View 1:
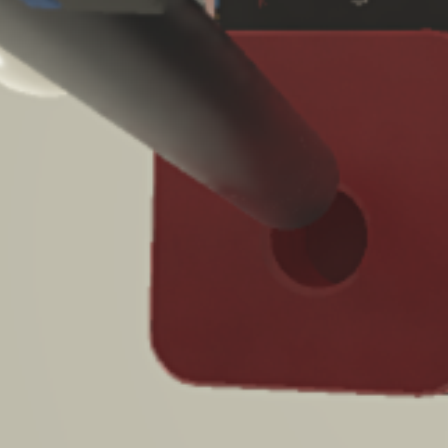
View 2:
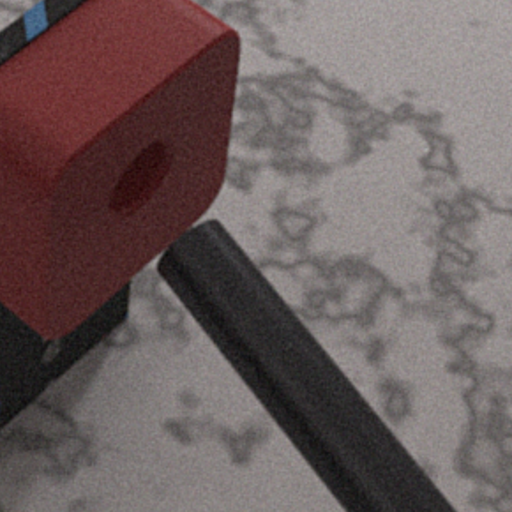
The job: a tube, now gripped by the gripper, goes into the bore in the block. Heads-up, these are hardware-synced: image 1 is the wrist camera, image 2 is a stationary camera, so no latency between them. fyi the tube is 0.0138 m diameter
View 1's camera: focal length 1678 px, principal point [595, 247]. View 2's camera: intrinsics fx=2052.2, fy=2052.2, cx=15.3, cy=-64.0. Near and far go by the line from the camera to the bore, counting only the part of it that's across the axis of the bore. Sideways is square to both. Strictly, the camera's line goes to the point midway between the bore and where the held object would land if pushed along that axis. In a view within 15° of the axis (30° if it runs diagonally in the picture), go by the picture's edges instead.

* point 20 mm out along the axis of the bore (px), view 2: [231, 247]
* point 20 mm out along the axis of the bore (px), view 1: [257, 233]
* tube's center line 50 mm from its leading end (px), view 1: [195, 97]
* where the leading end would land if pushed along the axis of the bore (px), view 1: [319, 182]
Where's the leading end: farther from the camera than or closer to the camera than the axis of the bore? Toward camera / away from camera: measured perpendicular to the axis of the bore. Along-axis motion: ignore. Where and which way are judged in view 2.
farther
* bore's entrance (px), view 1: [315, 236]
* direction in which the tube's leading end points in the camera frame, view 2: [-0.55, -0.67, 0.49]
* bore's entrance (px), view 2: [141, 179]
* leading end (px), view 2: [188, 246]
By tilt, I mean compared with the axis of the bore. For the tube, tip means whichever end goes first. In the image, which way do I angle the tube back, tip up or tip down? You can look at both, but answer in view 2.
Tip down
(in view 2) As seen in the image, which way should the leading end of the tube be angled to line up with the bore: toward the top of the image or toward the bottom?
bottom
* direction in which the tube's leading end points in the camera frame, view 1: [0.01, 0.12, 0.99]
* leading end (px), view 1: [287, 178]
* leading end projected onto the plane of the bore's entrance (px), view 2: [138, 208]
